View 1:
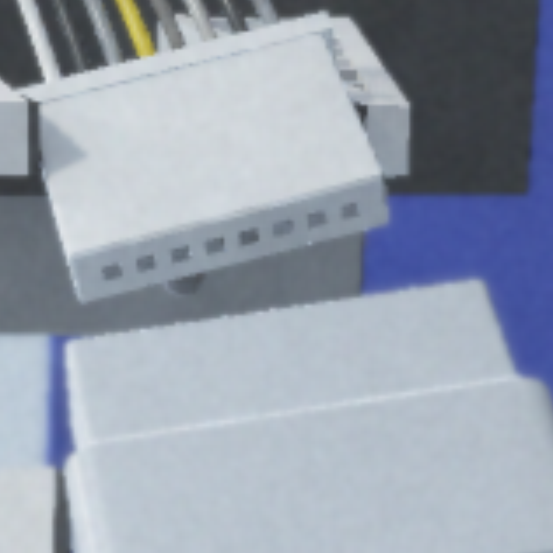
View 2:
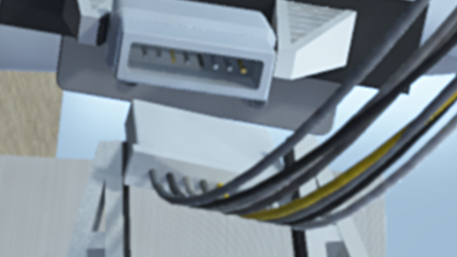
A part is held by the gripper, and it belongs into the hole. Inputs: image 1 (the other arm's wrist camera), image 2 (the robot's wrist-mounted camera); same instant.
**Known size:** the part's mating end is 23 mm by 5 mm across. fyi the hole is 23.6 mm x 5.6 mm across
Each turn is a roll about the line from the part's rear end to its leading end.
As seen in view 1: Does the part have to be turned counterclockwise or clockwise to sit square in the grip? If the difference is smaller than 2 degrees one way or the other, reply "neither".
Clockwise
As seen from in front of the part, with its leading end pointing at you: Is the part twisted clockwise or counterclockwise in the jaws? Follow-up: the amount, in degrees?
Counterclockwise, 16 degrees
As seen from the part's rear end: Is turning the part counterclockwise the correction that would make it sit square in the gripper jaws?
Yes
